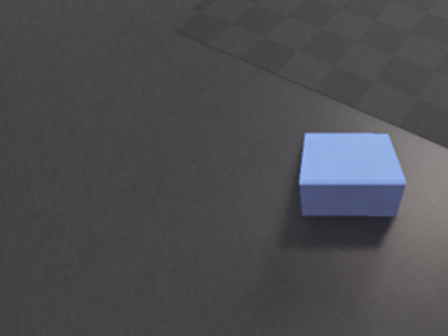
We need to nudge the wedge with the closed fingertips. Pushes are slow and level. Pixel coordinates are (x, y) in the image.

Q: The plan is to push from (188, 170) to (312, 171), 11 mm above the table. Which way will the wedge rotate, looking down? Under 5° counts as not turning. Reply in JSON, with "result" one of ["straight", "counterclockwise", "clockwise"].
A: {"result": "straight"}
